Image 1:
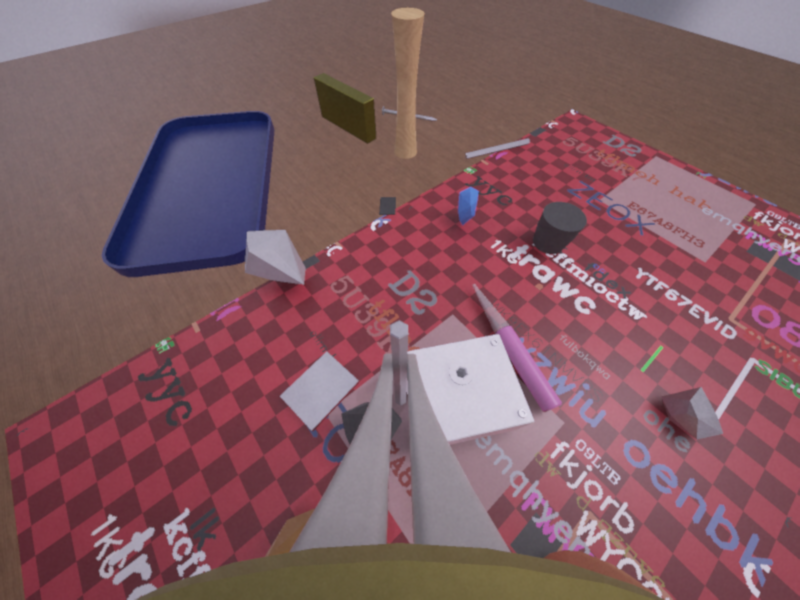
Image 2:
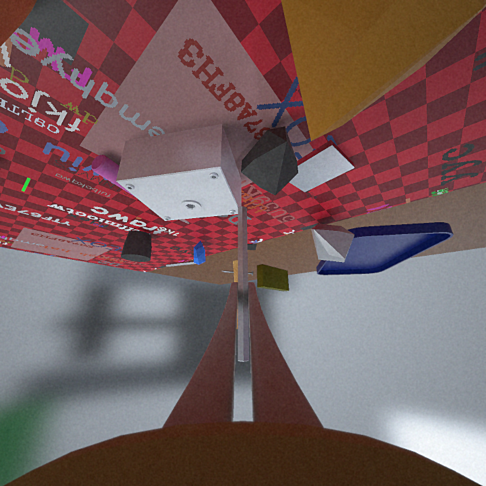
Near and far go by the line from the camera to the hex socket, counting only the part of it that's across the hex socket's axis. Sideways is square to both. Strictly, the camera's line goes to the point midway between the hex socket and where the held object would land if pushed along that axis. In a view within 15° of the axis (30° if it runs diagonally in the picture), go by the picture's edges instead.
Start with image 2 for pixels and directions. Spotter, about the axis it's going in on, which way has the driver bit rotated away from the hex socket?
Clockwise
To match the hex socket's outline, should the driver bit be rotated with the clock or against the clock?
against
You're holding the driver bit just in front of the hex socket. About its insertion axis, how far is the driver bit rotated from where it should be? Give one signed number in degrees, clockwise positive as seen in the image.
+11°
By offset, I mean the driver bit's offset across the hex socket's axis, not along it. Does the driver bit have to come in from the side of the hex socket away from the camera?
No
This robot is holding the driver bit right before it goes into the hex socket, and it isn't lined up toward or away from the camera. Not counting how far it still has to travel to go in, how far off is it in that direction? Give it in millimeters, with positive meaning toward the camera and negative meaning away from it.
+24 mm
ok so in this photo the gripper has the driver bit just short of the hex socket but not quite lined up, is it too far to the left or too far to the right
too far to the right
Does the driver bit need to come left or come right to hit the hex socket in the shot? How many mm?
Left, 34 mm
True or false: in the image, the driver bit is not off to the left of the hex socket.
True
